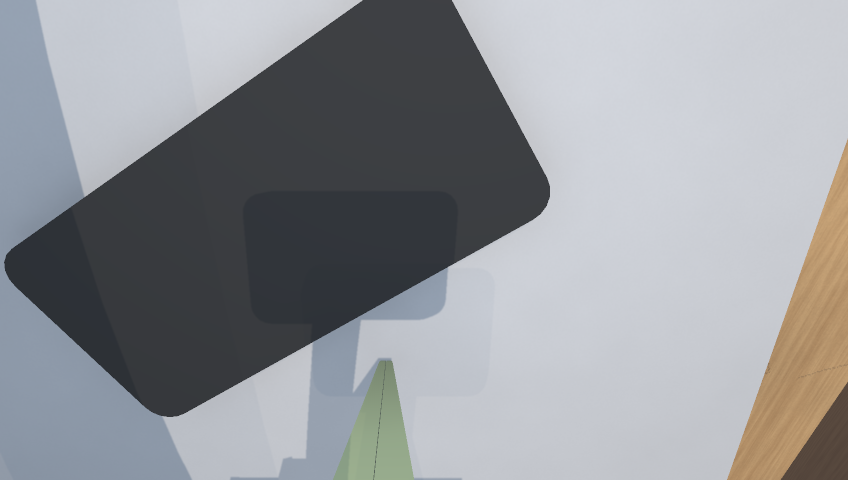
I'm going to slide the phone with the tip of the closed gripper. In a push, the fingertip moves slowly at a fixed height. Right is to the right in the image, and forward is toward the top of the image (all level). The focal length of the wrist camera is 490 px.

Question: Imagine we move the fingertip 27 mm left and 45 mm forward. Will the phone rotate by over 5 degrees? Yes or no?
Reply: No
